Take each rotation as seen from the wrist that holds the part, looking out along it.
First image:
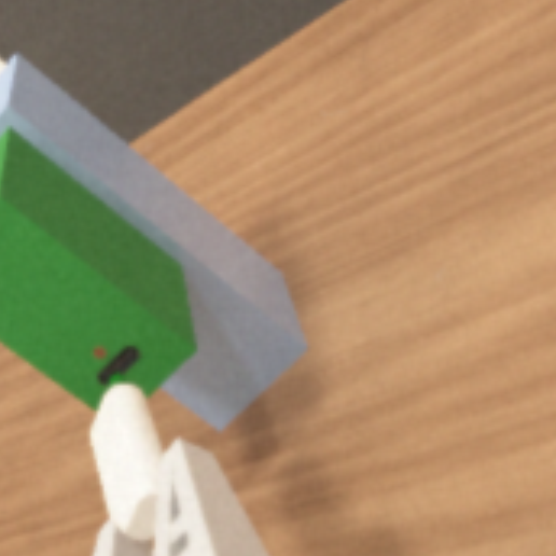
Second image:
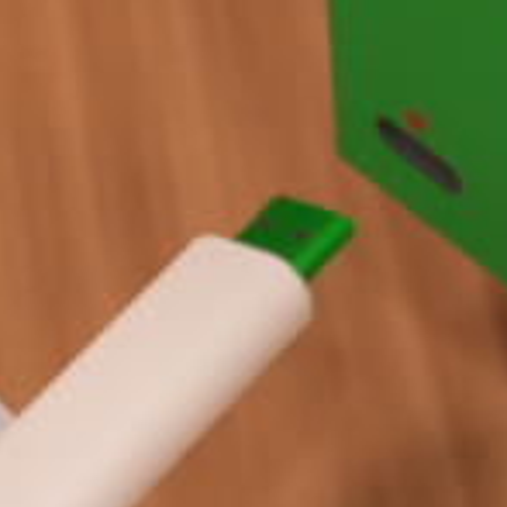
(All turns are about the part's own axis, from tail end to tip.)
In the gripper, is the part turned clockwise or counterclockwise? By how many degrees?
counterclockwise, 9.4°
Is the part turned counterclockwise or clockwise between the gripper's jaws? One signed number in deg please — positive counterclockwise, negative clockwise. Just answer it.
9.4
